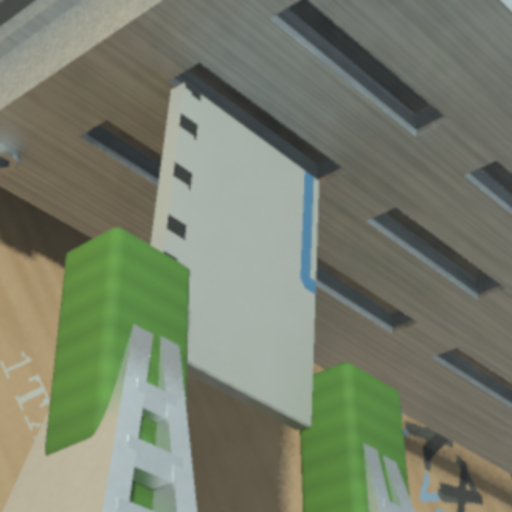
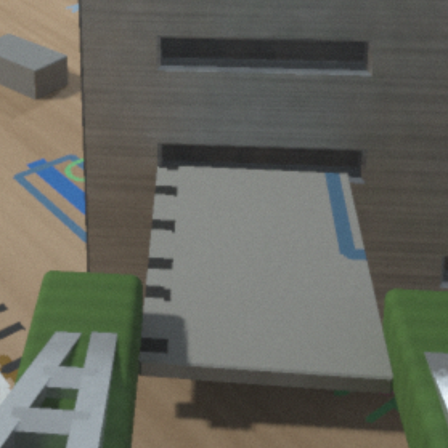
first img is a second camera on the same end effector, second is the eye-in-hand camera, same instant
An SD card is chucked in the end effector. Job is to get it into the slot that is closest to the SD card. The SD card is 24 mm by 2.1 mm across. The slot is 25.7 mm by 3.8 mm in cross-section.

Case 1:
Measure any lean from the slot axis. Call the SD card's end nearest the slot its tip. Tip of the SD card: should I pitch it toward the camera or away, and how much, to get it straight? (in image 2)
Away, 4°

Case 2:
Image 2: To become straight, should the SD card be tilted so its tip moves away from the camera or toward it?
It should be tilted so its tip moves away from the camera.

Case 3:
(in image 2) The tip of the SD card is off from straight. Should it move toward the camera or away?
away

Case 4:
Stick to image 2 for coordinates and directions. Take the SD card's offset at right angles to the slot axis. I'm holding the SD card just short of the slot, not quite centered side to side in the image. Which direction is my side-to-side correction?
Rightward.

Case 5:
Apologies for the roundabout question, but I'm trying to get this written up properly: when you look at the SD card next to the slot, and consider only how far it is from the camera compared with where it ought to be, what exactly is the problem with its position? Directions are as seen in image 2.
It's too far from the camera

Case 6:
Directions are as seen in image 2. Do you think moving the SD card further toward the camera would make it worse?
No

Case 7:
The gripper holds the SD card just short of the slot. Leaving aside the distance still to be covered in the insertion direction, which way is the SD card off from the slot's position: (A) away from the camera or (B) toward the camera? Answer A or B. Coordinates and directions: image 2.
A
